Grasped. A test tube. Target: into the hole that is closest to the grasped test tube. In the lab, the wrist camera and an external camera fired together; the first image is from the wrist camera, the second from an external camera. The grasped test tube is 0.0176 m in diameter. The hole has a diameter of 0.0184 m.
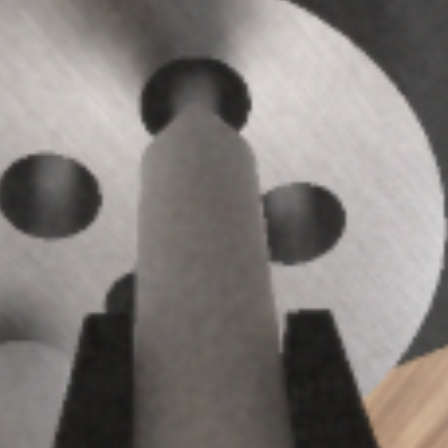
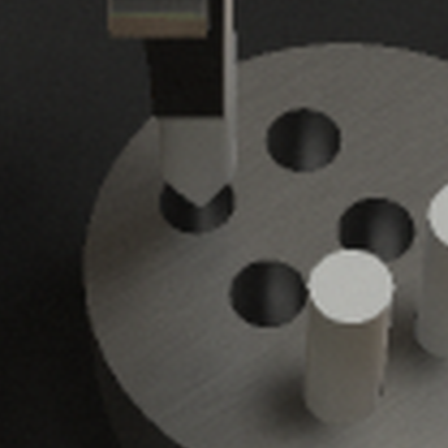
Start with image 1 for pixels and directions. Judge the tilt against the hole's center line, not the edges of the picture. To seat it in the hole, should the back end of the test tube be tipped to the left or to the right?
right
